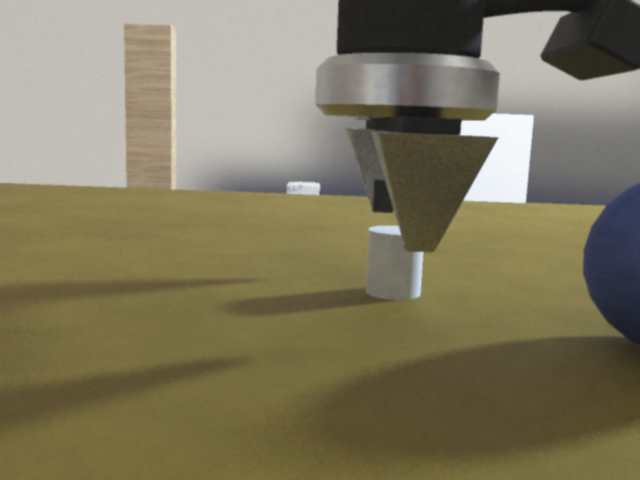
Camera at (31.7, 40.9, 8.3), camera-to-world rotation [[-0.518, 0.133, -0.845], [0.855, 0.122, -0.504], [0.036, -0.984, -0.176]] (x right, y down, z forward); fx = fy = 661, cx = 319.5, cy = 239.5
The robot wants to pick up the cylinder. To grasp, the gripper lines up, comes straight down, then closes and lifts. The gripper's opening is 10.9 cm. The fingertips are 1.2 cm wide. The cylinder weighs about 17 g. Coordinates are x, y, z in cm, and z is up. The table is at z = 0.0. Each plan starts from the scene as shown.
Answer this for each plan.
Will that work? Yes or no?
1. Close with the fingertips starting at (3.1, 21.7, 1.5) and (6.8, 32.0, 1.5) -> No
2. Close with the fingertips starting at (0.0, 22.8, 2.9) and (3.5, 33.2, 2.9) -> Yes
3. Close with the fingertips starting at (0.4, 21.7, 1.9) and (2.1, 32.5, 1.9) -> Yes
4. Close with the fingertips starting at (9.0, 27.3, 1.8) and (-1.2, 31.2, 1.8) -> No
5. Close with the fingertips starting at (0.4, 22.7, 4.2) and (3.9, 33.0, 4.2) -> No
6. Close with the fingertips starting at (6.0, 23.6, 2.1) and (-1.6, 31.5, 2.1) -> Yes
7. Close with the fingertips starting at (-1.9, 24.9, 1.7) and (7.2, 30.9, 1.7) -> Yes
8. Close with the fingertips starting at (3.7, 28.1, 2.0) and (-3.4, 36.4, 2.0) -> No
